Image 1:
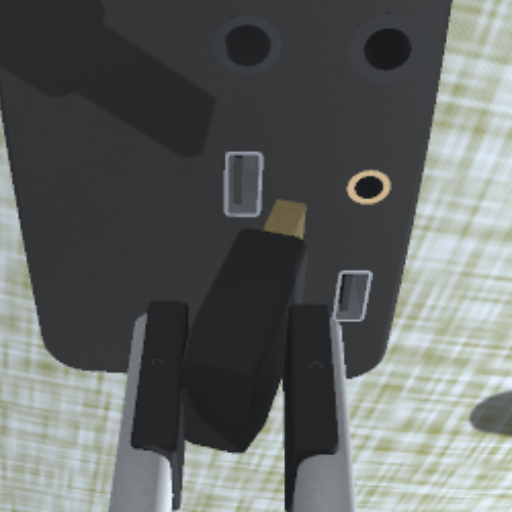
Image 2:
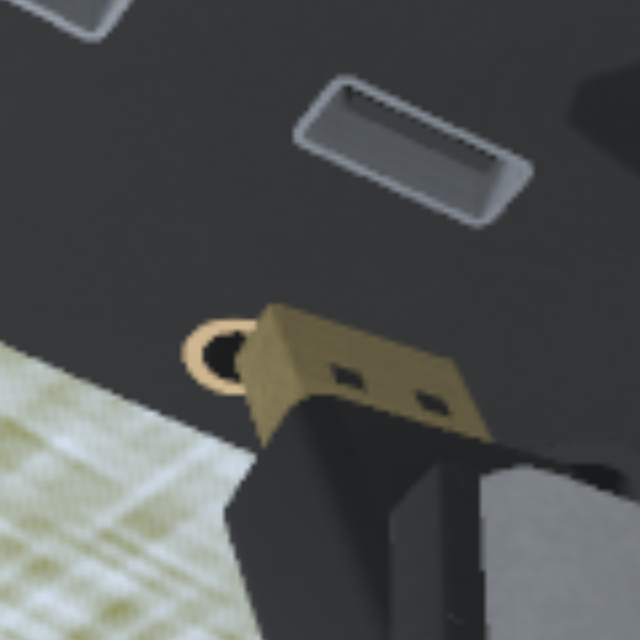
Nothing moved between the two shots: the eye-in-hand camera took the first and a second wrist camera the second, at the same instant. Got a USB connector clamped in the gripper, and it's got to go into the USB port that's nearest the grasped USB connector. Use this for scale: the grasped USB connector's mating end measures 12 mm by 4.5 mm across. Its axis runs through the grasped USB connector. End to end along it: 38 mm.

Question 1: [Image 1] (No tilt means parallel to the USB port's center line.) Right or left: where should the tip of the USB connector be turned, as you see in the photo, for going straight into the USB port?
left

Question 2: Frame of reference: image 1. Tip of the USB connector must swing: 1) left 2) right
1

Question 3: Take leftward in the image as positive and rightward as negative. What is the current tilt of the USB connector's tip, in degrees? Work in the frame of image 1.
-14°

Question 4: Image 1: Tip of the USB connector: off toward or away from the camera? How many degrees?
Away, 9°

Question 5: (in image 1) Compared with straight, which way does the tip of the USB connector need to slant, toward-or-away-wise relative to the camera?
Toward the camera

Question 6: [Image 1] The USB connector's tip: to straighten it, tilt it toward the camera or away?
Toward, by 9°.

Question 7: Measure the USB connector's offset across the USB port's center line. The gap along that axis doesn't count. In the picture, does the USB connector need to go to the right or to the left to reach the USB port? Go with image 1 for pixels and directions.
It needs to go to the left.

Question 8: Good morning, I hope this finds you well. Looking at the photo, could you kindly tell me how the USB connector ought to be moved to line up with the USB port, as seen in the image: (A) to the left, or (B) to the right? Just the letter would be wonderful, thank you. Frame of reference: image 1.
A

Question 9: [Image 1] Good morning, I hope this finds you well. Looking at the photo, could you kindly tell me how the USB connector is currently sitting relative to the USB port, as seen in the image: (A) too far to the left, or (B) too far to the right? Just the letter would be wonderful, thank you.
B
